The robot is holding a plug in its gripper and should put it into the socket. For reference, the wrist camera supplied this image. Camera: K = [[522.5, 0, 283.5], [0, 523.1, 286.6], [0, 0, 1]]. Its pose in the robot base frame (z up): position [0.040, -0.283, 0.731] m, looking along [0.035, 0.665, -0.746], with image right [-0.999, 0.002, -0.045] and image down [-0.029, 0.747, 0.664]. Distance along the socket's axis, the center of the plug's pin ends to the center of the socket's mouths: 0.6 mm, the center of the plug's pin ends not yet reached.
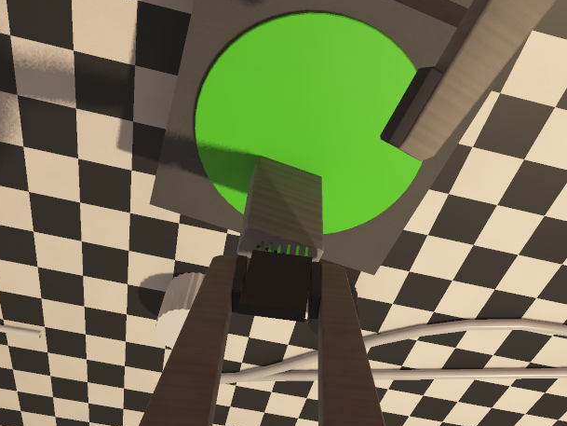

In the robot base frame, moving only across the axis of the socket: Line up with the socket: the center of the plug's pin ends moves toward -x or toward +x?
+x
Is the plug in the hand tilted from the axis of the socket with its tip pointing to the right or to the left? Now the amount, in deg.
4° right
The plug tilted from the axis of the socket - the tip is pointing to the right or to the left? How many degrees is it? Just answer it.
4° right
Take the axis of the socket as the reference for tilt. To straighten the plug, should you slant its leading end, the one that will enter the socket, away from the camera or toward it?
toward
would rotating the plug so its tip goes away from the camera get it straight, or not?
no
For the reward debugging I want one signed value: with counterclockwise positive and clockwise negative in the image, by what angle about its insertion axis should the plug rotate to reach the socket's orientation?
-16°
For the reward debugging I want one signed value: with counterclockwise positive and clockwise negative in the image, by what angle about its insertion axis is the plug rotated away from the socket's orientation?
16°
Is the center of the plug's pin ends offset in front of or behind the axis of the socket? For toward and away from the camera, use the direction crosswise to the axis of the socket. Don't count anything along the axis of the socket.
In front
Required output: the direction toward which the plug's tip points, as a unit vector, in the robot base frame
[-0.07, 0.04, -1.00]
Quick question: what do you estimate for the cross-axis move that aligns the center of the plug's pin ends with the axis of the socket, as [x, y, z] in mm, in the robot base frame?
[1.5, 3.4, 0.0]
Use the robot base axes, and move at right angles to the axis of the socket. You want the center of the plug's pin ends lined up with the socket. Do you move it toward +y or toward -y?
+y
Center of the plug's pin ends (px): x=284, y=245
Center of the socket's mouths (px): x=279, y=253
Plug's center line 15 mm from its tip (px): x=278, y=277
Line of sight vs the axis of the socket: 38°
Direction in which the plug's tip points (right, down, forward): [0.11, -0.63, 0.77]
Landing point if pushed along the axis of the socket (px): x=284, y=243
